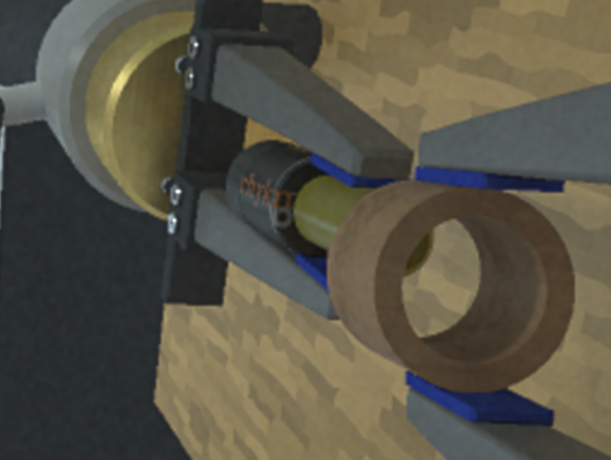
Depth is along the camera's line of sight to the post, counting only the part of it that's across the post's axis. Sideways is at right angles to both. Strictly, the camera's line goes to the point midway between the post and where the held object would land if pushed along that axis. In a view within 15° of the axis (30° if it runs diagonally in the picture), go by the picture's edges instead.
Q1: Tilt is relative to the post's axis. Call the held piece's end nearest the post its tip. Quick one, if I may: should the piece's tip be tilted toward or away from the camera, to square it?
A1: Toward

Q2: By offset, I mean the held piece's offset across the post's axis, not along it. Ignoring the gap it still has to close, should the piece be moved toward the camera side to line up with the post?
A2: No

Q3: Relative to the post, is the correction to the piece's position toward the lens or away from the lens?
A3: Away from the lens

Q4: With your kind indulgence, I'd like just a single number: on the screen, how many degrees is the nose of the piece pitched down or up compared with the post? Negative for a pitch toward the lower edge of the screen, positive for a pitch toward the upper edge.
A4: -4.6°

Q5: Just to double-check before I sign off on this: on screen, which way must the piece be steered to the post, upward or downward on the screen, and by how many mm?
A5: Upward, 3 mm
